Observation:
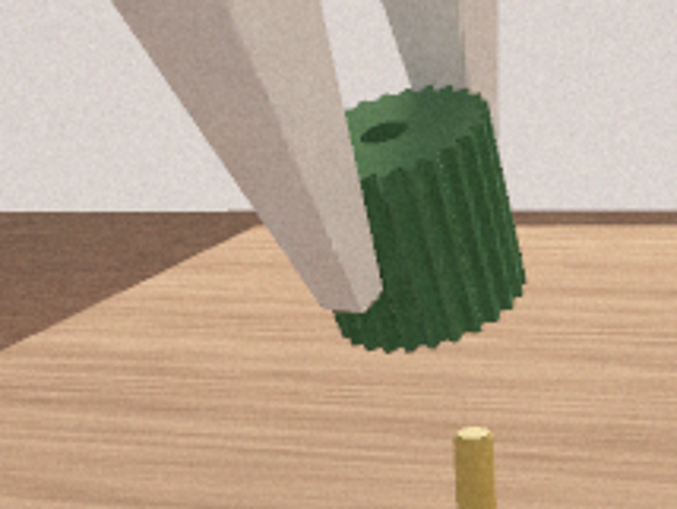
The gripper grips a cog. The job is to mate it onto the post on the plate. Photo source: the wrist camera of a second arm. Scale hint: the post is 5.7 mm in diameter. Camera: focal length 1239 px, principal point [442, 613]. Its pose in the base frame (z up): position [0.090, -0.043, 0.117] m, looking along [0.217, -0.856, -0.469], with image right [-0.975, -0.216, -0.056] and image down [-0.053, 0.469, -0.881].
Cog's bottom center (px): [430, 299]
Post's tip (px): [472, 432]
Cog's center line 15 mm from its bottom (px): [401, 195]
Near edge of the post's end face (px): [473, 438]
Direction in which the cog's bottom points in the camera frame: [0.24, 0.71, 0.66]
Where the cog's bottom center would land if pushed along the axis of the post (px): [438, 427]
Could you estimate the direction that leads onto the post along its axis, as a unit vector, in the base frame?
[0.00, 0.00, -1.00]
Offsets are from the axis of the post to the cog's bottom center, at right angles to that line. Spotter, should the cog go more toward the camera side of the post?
Yes
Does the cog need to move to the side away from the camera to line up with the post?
No
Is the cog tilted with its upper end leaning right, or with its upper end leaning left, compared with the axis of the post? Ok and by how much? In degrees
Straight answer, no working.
10.9° left
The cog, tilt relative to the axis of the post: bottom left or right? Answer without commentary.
Right
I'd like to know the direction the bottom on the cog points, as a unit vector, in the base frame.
[-0.13, -0.28, -0.95]
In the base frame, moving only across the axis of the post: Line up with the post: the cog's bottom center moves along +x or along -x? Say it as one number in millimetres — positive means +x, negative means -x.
-5
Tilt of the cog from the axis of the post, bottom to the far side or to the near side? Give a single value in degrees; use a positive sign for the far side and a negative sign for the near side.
14.3
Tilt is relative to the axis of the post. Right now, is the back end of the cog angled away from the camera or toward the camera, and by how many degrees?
Toward the camera, 14.3 degrees
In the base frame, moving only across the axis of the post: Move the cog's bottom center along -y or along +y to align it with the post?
+y
